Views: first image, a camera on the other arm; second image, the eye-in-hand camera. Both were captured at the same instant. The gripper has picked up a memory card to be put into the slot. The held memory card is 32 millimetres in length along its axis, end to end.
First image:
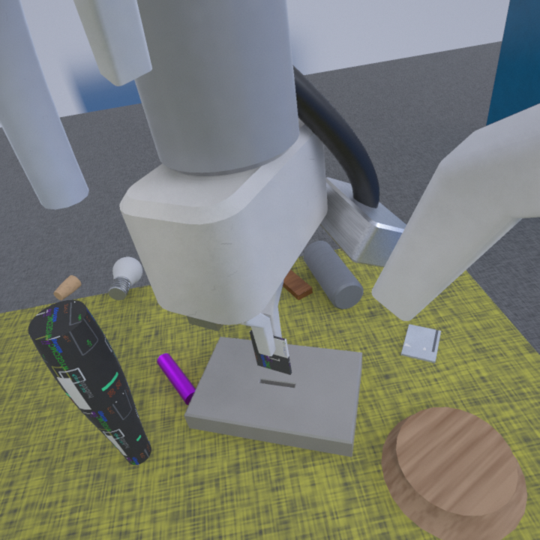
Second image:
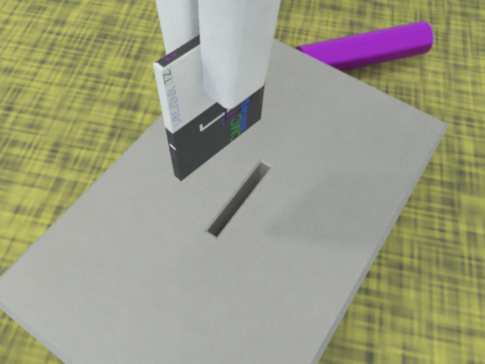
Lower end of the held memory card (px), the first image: [274, 369]
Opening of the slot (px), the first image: [277, 383]
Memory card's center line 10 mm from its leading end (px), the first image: [272, 359]
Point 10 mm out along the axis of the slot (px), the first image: [275, 373]
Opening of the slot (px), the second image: [240, 196]
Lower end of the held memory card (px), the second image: [219, 146]
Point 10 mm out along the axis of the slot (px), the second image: [241, 177]
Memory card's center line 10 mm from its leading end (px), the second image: [219, 117]
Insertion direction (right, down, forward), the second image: [-0.03, 0.50, 0.87]
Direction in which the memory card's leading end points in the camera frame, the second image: [-0.04, 0.51, 0.86]
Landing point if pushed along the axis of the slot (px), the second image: [220, 192]
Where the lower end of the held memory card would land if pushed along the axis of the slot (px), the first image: [278, 389]
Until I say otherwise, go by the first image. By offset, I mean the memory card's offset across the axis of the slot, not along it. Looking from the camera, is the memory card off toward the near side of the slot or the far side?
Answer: Near side
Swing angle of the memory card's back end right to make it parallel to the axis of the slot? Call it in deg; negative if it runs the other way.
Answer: 1
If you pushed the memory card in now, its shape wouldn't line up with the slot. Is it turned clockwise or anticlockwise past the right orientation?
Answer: It's turned clockwise past it.
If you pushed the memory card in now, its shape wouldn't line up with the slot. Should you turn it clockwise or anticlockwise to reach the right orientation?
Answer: Turn it anticlockwise.
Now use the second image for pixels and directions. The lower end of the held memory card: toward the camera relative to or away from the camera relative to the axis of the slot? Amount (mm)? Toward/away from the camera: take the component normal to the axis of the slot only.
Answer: Away, 1 mm
